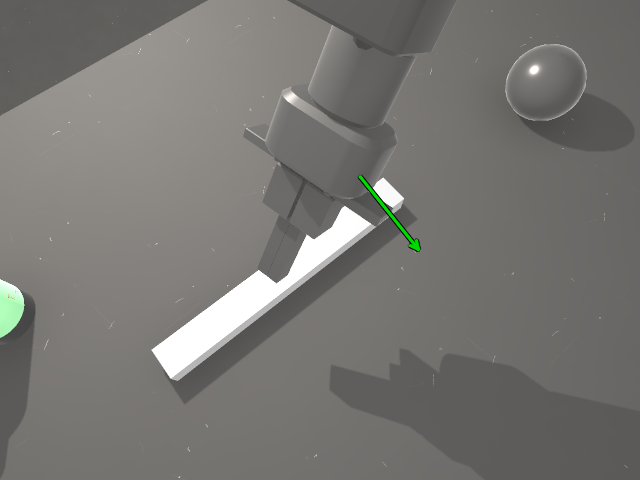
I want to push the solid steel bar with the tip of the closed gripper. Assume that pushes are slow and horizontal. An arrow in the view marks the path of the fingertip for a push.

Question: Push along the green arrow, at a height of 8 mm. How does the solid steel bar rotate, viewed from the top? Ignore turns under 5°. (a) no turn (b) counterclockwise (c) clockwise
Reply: c
